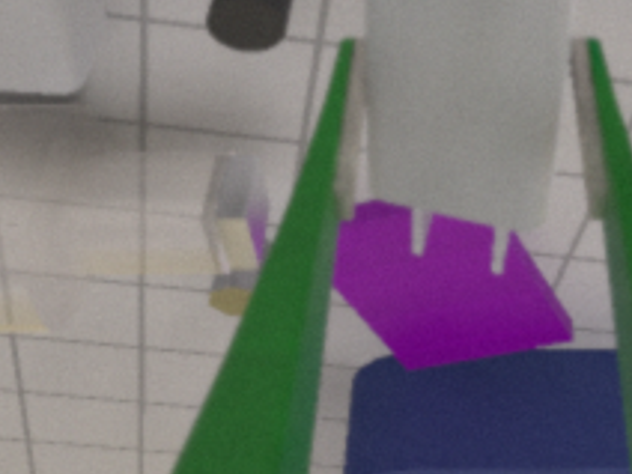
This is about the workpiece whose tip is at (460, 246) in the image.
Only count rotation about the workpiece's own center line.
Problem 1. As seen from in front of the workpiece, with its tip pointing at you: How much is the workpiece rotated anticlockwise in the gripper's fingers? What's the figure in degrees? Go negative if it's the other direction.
+12
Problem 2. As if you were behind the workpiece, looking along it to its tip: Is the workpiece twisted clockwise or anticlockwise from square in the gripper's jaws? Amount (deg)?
12 deg clockwise
